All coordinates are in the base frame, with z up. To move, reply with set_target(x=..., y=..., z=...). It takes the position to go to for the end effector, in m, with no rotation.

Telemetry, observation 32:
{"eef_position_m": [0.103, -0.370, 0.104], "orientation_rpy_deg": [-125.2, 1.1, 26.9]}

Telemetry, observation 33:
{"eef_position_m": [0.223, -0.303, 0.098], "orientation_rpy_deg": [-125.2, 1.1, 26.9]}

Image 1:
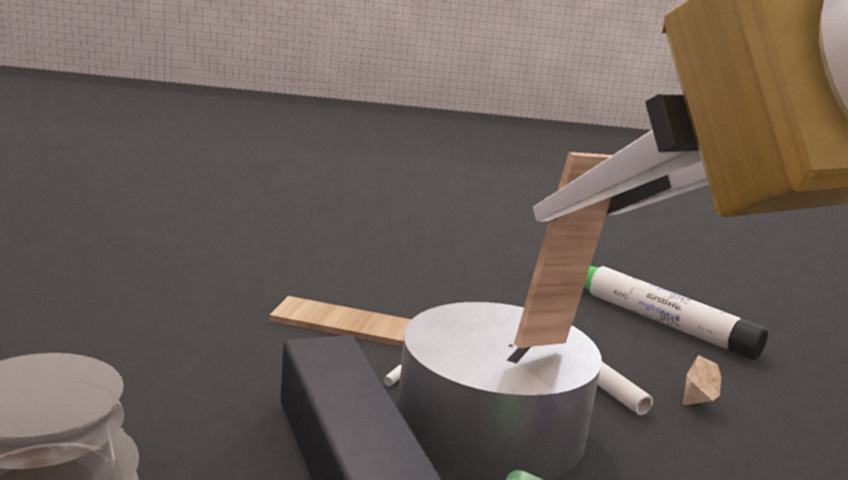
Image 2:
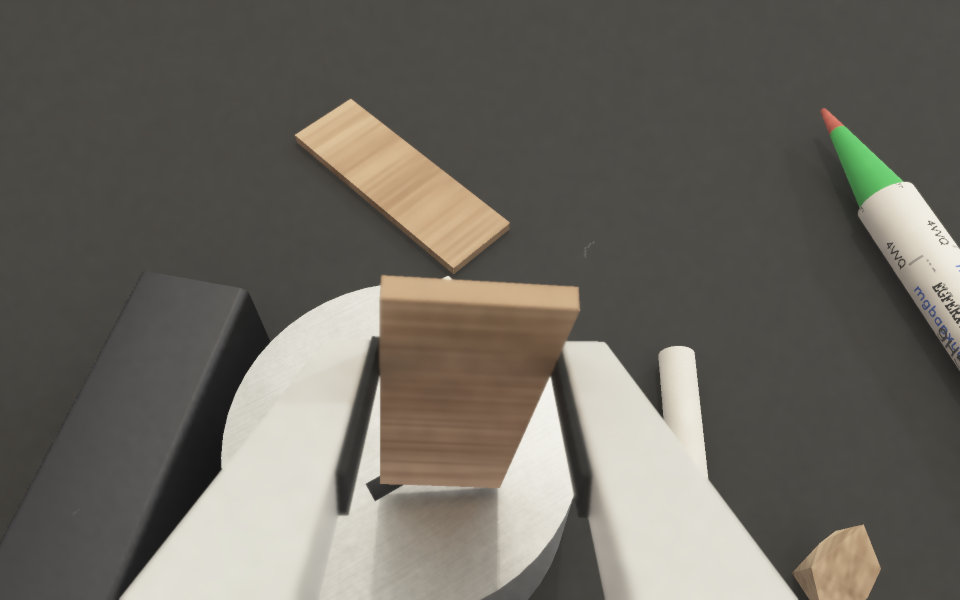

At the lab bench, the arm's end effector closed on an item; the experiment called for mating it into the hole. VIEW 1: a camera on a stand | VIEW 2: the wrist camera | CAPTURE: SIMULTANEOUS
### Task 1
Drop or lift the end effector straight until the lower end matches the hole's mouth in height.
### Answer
set_target(x=0.223, y=-0.303, z=0.094)
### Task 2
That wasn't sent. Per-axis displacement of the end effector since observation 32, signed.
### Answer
[0.120, 0.067, -0.006]
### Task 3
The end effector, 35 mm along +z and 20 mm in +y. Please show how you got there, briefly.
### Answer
Now at [0.223, -0.303, 0.098]
Move by [0.000, 0.020, 0.035]
x: 0.223 + 0.000 = 0.223
y: -0.303 + 0.020 = -0.283
z: 0.098 + 0.035 = 0.133
Answer: set_target(x=0.223, y=-0.283, z=0.133)
